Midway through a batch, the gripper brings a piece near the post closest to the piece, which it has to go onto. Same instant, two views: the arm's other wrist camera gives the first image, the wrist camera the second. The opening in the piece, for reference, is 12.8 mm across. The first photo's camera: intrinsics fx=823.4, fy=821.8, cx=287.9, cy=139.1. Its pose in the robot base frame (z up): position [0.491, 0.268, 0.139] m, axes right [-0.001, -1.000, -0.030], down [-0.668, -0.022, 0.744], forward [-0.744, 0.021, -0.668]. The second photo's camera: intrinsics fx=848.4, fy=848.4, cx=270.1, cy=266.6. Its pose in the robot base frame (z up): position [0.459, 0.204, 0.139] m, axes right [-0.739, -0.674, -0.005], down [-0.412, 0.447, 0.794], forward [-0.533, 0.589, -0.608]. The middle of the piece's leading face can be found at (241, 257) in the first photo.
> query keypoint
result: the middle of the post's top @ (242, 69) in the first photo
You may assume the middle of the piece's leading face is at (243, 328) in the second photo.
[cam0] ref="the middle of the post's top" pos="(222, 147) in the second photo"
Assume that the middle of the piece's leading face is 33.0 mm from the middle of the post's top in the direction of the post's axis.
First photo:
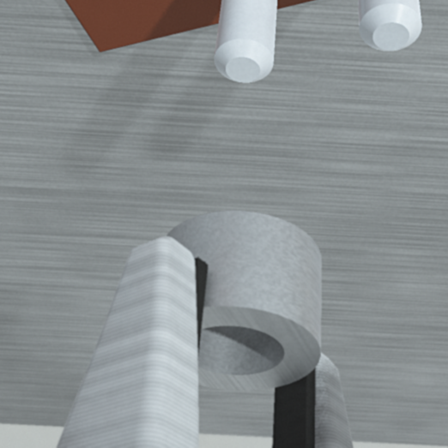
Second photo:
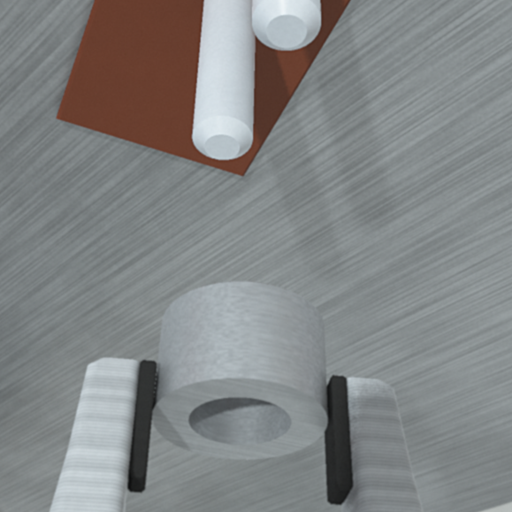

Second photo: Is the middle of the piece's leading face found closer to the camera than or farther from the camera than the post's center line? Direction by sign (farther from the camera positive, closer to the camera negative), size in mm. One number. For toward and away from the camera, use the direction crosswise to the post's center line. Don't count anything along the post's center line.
1.0
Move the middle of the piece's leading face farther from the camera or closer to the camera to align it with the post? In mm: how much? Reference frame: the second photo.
closer, 1.0 mm
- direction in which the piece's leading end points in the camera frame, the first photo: [0.03, -0.74, 0.67]
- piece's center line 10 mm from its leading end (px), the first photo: (235, 323)
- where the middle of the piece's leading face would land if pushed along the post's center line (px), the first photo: (255, 87)
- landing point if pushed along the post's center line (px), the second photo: (248, 153)
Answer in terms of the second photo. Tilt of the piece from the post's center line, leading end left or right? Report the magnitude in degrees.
right, 0.3°
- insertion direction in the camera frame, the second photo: [0.00, -0.79, 0.61]
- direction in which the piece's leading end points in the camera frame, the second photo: [0.01, -0.79, 0.61]
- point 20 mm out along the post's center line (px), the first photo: (233, 165)
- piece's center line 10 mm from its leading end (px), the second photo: (240, 393)
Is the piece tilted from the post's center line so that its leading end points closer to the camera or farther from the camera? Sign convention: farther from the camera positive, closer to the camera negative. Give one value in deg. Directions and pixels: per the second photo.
0.0
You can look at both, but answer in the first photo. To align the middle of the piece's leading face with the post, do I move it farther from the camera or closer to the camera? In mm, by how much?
closer, 3.7 mm
